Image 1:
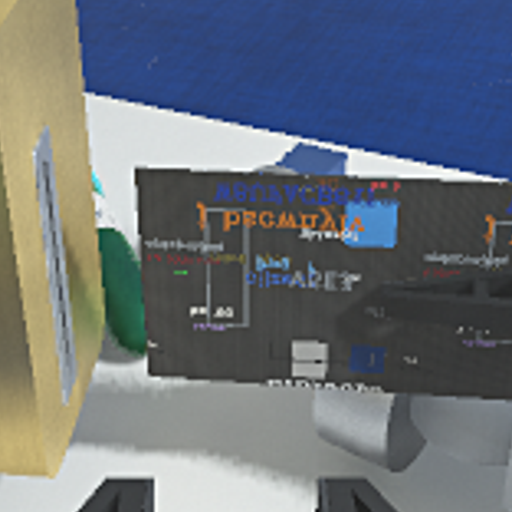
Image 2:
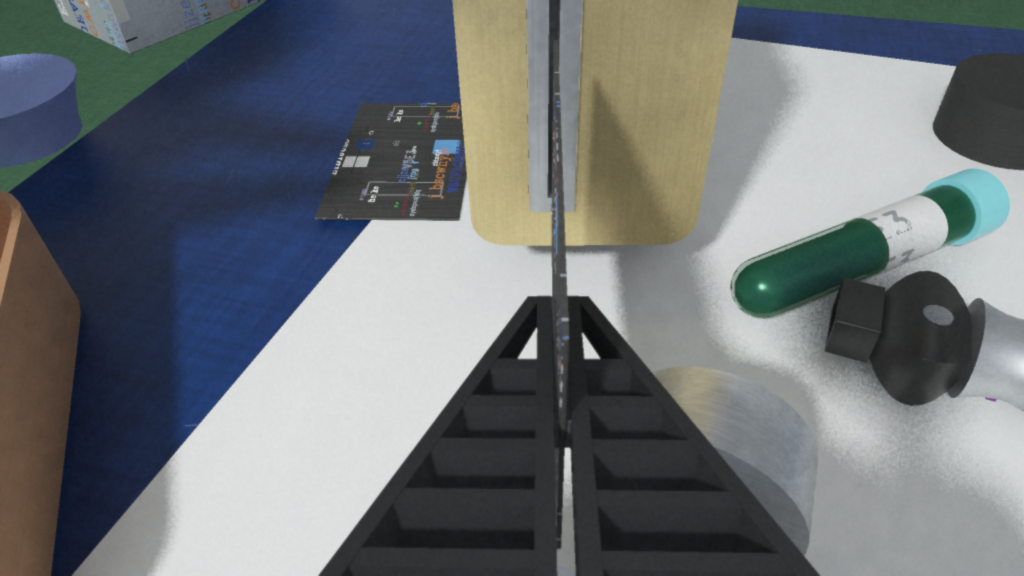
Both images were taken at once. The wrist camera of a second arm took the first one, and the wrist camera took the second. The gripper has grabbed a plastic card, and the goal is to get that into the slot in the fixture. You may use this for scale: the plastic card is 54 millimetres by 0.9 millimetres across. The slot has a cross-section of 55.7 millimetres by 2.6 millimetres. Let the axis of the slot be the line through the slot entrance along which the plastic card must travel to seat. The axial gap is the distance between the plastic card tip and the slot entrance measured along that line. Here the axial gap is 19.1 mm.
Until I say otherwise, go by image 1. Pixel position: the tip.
(141, 278)

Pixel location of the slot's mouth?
(58, 273)

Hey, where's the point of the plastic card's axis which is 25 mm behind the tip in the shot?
(253, 284)

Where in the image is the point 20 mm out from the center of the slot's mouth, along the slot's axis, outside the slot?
(145, 278)

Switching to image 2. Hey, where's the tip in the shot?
(554, 149)

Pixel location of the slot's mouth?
(553, 108)

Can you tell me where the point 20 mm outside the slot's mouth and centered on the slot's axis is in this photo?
(554, 151)

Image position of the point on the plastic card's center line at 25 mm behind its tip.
(555, 214)

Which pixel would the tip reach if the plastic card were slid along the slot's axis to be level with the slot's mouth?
(553, 108)

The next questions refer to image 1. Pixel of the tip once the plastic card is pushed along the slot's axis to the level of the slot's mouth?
(58, 273)
